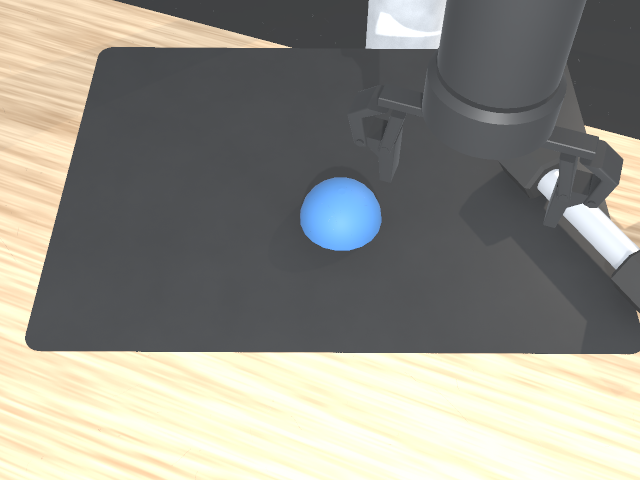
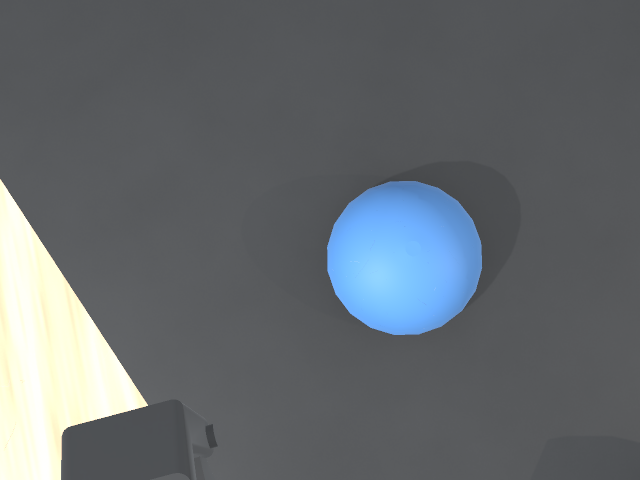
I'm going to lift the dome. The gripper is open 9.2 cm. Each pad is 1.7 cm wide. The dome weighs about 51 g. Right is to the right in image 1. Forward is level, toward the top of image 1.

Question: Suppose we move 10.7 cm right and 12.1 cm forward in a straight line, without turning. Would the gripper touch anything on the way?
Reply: No.
